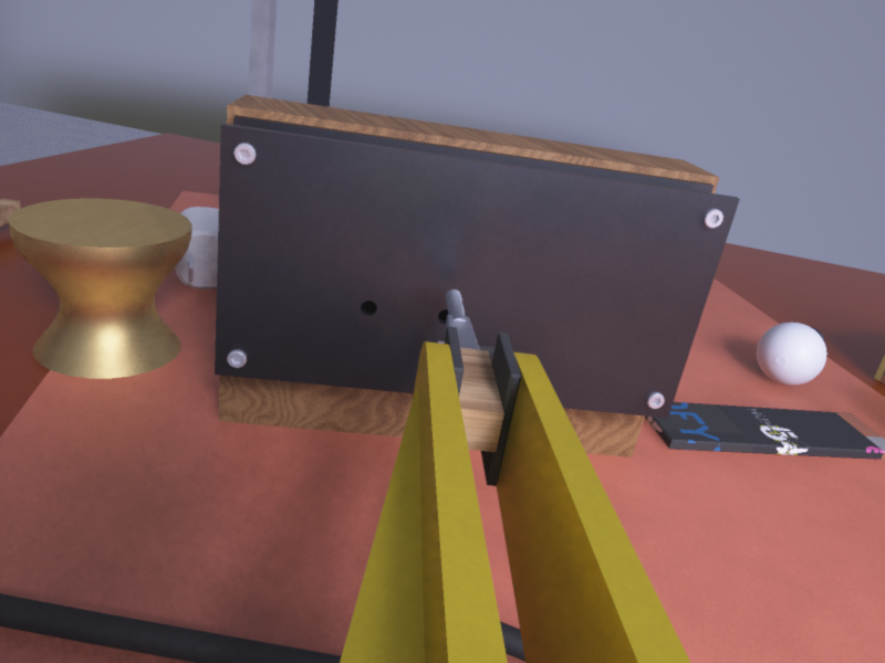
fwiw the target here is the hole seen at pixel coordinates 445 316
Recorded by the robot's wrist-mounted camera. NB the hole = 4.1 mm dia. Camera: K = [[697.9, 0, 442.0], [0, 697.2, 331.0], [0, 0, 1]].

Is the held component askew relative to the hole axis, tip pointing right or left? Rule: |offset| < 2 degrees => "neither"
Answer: neither
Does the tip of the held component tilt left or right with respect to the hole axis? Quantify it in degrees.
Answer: Right, 1 degree
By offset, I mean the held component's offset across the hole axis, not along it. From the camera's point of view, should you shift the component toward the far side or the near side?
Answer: The far side
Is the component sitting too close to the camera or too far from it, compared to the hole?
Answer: Too close
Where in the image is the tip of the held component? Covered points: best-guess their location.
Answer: (453, 296)
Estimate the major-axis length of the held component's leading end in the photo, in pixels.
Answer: 15 px
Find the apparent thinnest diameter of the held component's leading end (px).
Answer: 14 px
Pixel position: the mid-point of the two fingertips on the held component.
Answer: (467, 381)
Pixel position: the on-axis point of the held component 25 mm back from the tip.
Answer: (461, 340)
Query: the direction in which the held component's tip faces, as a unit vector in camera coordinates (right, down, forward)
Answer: [-0.05, -0.41, 0.91]
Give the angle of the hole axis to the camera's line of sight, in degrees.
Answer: 24 degrees
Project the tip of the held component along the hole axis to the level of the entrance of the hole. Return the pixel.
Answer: (450, 284)
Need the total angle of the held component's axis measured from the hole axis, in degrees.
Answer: 2 degrees
